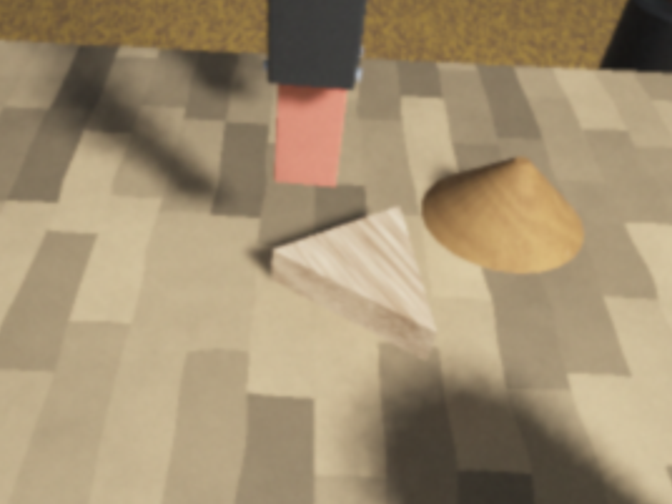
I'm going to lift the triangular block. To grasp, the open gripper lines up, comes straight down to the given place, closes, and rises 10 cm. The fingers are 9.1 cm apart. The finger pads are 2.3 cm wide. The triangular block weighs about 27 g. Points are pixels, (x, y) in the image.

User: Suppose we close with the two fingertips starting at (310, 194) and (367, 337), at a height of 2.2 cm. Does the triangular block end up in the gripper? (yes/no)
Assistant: no
